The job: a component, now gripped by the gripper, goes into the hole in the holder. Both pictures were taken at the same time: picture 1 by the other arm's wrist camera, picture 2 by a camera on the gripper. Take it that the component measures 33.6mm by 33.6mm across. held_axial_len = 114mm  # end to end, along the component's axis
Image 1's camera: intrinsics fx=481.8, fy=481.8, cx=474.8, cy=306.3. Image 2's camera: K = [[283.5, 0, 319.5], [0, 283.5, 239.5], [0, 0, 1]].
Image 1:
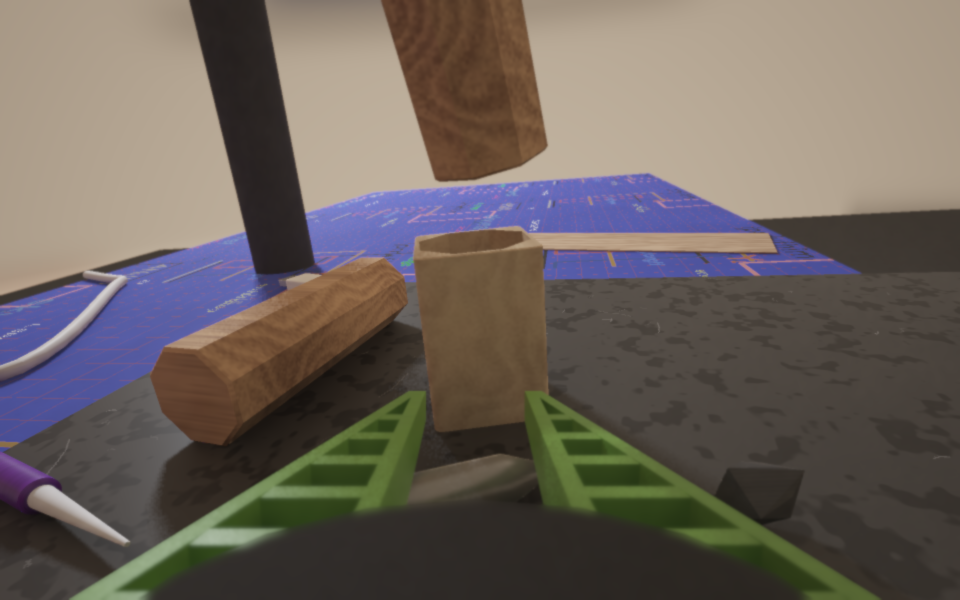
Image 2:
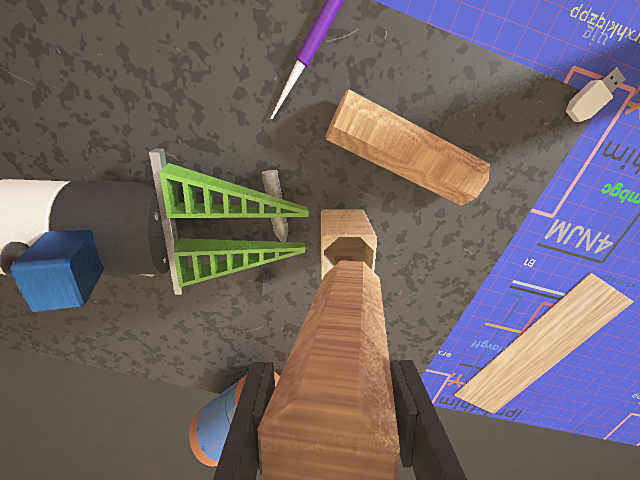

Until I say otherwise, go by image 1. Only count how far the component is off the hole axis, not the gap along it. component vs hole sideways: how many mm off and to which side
6.6 mm, right
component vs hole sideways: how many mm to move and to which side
6.6 mm, left
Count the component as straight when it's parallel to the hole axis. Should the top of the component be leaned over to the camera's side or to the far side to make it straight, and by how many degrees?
To the far side, 11 degrees.
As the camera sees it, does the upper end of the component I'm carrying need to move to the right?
Yes
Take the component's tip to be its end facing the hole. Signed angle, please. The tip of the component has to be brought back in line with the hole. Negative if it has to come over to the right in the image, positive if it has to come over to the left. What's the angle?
10°
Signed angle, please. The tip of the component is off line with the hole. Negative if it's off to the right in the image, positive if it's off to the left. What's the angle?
-10°
